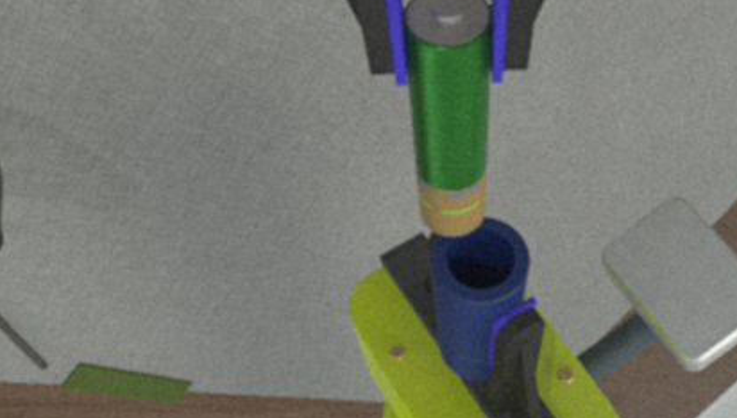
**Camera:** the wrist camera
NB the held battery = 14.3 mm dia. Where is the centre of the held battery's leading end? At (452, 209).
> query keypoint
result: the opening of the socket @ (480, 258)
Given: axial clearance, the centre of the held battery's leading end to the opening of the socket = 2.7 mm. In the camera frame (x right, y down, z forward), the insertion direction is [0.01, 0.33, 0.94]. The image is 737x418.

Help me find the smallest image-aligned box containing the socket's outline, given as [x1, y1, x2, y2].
[446, 228, 515, 289]
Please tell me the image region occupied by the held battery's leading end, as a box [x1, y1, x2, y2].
[419, 183, 485, 237]
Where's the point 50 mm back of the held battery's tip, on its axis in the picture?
(447, 14)
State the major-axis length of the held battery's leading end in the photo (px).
65 px
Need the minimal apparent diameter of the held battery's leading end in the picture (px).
53 px
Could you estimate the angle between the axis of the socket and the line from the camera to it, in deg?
28 deg
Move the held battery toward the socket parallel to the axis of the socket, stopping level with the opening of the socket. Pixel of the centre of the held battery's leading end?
(452, 216)
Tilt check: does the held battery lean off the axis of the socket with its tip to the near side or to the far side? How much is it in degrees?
Near side, 5 deg
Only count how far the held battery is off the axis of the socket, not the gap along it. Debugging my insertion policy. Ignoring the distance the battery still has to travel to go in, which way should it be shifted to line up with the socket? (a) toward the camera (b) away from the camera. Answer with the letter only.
a
